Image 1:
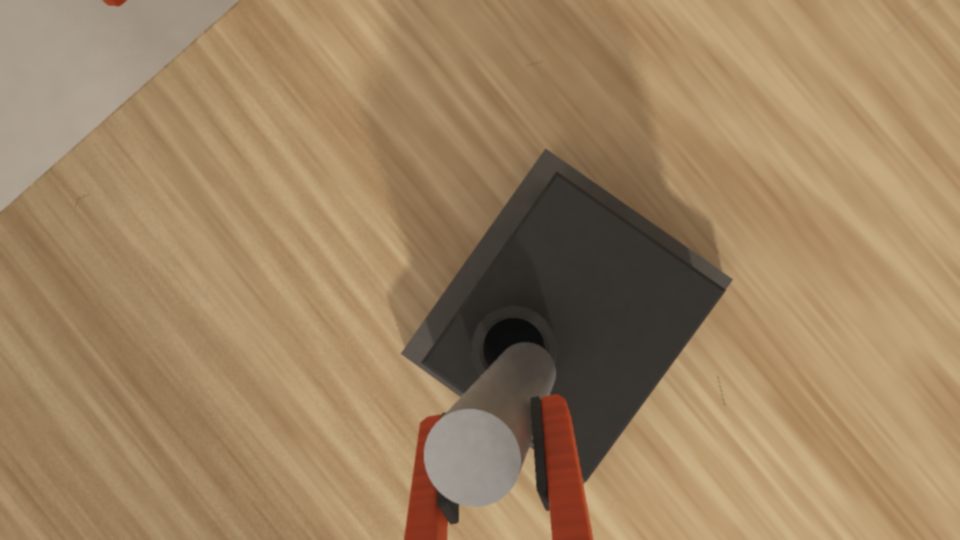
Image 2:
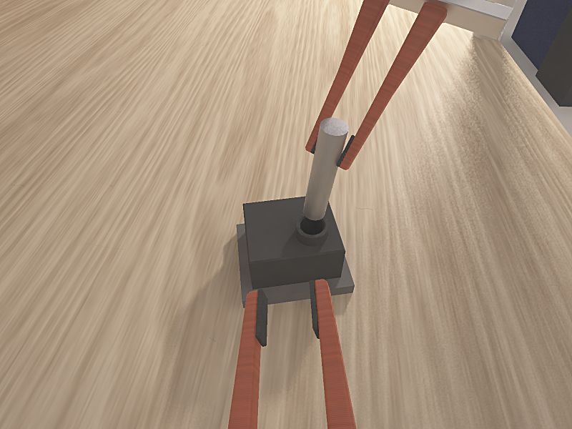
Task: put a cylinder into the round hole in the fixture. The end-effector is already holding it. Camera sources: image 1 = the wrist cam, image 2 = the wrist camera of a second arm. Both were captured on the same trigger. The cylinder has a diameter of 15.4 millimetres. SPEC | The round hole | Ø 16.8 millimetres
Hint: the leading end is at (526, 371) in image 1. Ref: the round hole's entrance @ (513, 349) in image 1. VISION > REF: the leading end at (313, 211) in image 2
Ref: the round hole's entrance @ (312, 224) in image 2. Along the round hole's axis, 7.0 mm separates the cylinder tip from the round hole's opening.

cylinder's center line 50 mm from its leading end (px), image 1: (494, 421)
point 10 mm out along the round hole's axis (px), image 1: (513, 354)
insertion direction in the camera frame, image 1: [0.06, -0.02, 1.00]
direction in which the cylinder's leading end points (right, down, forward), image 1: [0.18, -0.04, 0.98]
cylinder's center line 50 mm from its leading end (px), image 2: (326, 157)
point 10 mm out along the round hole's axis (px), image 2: (312, 214)
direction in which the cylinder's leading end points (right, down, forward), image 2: [-0.08, 0.62, 0.78]
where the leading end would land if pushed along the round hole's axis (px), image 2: (313, 218)
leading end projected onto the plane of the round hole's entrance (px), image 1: (525, 367)

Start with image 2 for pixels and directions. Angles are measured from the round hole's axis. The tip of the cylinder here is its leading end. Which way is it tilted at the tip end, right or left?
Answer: left

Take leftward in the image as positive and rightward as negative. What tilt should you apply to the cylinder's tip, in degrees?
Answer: -6°

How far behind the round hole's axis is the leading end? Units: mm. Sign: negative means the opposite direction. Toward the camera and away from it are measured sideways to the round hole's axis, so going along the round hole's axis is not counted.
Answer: +6

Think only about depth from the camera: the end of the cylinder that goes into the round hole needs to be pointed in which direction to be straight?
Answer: Toward the camera

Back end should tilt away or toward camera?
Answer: away
